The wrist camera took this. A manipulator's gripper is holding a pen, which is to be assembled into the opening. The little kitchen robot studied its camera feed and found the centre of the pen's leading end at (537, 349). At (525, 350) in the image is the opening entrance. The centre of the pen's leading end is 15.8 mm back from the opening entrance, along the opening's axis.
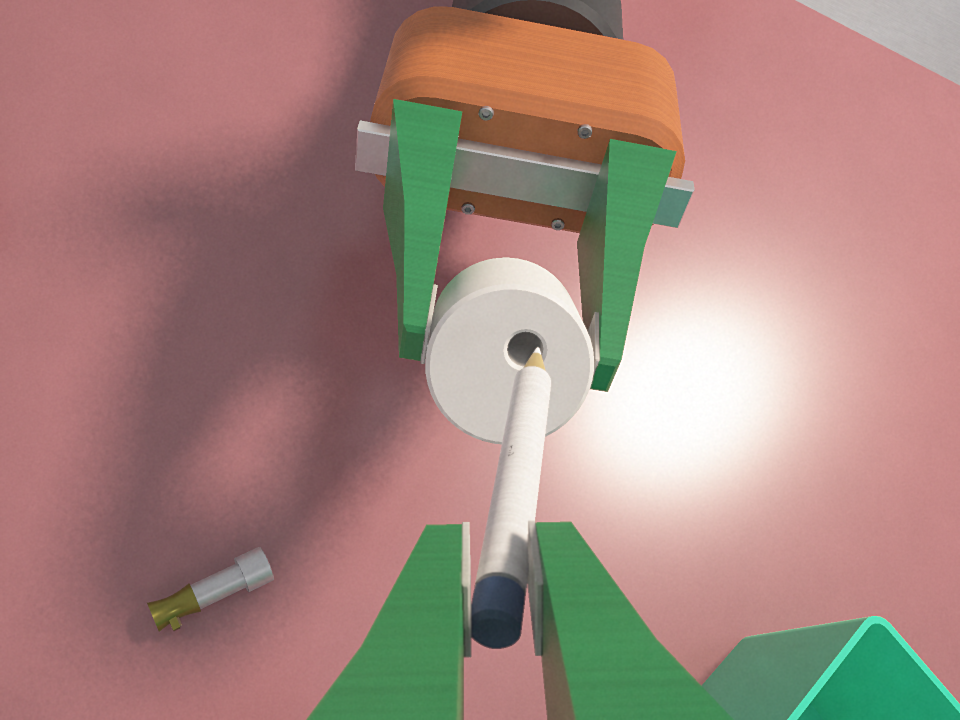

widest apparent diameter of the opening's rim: 36 px
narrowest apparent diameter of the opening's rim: 34 px

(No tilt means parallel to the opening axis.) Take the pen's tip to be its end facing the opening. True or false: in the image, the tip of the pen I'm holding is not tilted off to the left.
True

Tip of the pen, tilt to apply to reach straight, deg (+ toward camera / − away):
-10°

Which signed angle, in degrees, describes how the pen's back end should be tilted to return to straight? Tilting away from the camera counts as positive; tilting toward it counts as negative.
-10°
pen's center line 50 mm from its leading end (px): (519, 464)
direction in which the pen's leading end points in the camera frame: [0.13, -0.49, 0.86]

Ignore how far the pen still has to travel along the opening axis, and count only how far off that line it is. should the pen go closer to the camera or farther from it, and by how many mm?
farther from the camera, 4 mm

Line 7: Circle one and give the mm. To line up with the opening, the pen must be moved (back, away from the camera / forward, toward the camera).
Back, away from the camera, 4 mm
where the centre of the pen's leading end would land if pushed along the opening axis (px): (533, 332)
